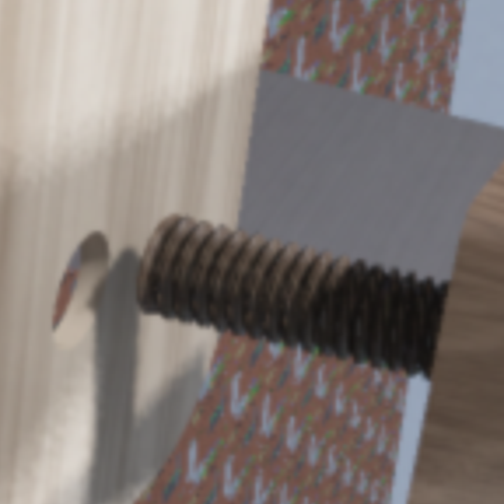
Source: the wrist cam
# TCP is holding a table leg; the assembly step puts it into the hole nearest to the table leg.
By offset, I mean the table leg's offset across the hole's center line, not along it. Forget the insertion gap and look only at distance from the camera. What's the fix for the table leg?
Move it toward the camera.
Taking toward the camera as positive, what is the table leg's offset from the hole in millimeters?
-5 mm
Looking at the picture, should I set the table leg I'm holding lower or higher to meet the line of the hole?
lower
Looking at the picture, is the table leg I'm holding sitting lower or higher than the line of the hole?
higher
